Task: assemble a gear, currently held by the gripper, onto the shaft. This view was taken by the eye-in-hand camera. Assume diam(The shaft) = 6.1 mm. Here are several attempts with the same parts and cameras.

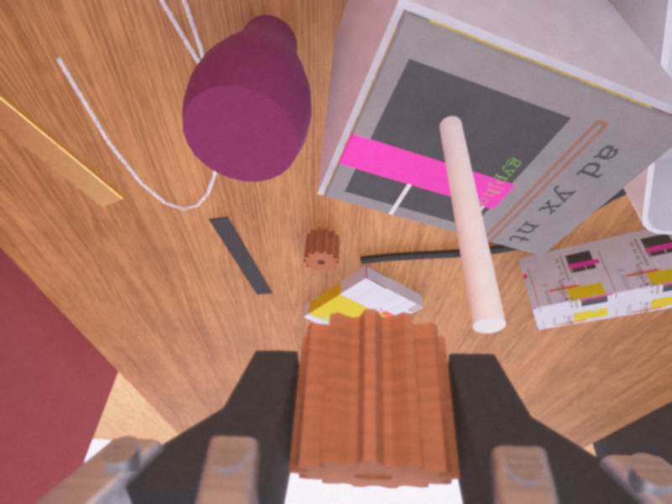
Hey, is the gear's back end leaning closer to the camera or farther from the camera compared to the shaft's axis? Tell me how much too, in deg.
2.7° farther

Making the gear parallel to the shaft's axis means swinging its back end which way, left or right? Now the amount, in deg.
0.5° right

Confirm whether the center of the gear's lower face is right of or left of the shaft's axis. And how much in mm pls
22.6 mm left
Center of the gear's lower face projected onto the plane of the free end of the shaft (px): (372, 329)
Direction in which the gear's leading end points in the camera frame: [0.05, -0.81, 0.58]

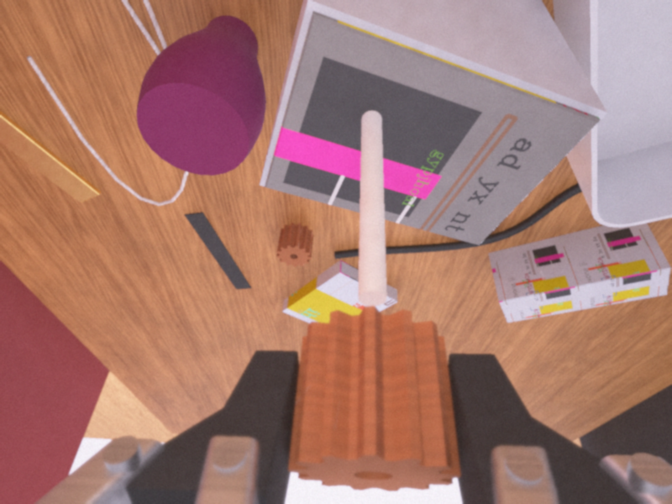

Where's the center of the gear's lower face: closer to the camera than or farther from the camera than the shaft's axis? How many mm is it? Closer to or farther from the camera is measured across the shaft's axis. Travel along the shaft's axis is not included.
0.0 mm

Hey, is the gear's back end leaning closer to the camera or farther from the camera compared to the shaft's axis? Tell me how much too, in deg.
0.0°

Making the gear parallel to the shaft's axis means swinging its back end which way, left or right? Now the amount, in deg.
0.0°

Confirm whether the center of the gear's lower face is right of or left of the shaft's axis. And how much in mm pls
0.0 mm
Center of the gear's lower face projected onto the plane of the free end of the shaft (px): (372, 298)
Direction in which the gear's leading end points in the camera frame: [0.05, -0.78, 0.62]

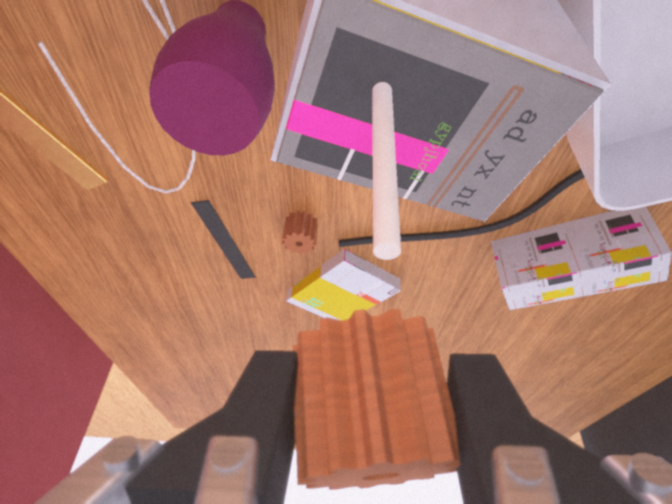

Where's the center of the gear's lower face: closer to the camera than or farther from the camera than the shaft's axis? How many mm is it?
2.5 mm farther

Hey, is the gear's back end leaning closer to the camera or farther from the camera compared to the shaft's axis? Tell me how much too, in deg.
3.4° farther

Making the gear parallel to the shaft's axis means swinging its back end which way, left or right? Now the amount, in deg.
7.7° left

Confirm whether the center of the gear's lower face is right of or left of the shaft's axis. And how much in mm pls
5.2 mm left
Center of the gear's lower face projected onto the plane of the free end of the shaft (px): (363, 258)
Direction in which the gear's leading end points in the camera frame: [-0.09, -0.81, 0.58]

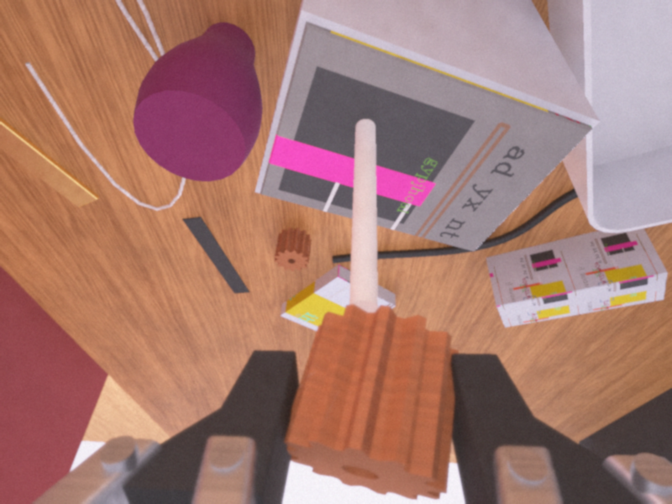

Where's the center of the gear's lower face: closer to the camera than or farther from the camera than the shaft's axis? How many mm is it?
1.3 mm closer

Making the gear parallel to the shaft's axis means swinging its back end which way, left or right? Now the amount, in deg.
11.6° right

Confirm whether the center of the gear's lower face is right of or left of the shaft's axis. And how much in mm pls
4.6 mm right
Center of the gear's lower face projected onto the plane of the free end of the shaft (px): (385, 304)
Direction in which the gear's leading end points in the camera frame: [0.25, -0.76, 0.60]

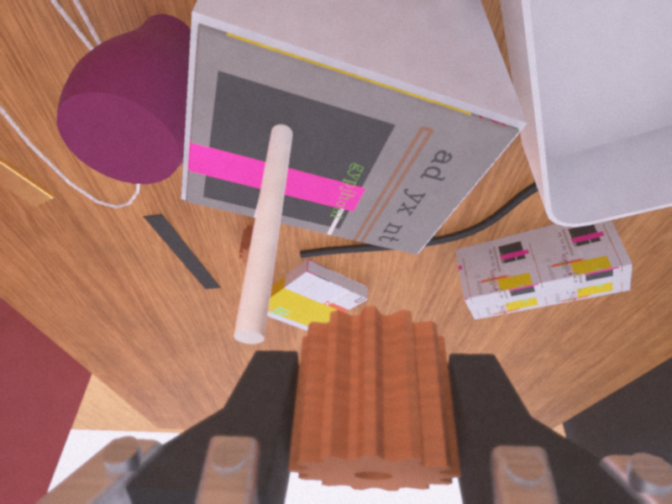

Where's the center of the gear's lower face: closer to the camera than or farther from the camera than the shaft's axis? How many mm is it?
2.6 mm closer

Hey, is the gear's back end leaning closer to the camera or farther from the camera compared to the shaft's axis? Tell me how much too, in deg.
1.6° closer

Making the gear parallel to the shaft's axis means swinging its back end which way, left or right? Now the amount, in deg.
1.4° right

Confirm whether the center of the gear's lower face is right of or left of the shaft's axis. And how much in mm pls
24.7 mm right
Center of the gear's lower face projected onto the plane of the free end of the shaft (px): (372, 339)
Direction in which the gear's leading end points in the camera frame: [0.05, -0.78, 0.62]

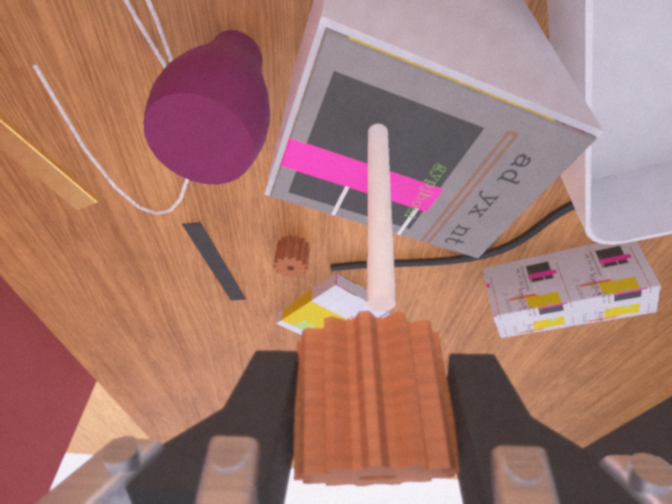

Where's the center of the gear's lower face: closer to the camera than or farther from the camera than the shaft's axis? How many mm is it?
2.9 mm closer

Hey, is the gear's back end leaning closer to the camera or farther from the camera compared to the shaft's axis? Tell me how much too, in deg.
6.6° farther

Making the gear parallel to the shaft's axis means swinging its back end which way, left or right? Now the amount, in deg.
4.1° left

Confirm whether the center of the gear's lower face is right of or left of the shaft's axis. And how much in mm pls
3.0 mm left
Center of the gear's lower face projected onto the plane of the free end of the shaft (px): (367, 296)
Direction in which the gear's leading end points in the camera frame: [-0.03, -0.83, 0.56]

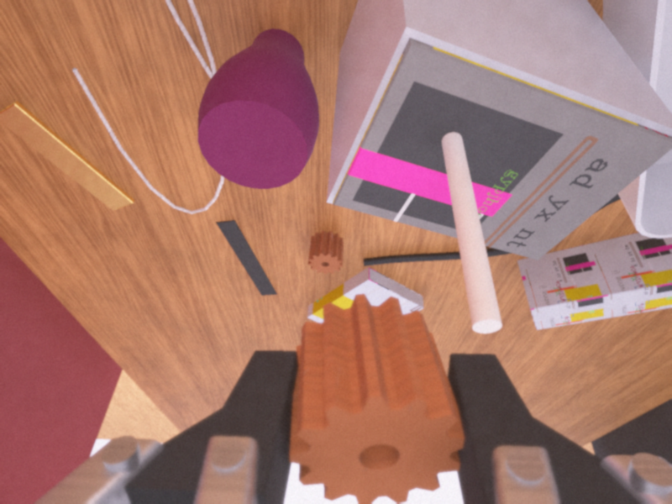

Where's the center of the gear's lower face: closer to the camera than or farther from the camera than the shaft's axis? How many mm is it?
7.5 mm closer

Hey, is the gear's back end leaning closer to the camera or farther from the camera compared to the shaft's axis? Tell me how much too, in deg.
19.7° closer

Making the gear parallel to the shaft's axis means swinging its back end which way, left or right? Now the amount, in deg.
9.0° left

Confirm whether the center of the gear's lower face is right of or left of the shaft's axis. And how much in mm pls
25.6 mm left
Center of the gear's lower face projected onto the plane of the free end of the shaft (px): (365, 316)
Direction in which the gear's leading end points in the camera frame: [-0.04, -0.51, 0.86]

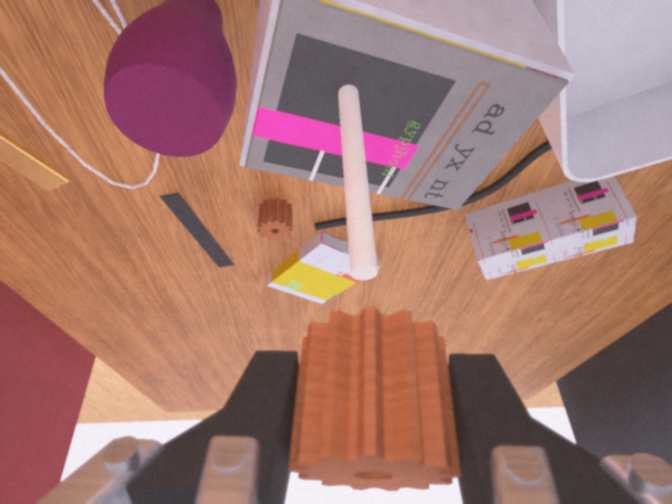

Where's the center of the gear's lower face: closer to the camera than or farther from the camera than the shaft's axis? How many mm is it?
1.5 mm closer

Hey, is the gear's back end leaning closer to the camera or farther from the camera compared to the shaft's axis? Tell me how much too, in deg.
4.8° closer

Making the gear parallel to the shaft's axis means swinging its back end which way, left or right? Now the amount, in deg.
4.6° right

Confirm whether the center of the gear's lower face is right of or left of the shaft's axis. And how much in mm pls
0.5 mm right
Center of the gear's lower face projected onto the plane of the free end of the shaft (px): (365, 269)
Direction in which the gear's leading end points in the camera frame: [0.05, -0.78, 0.62]
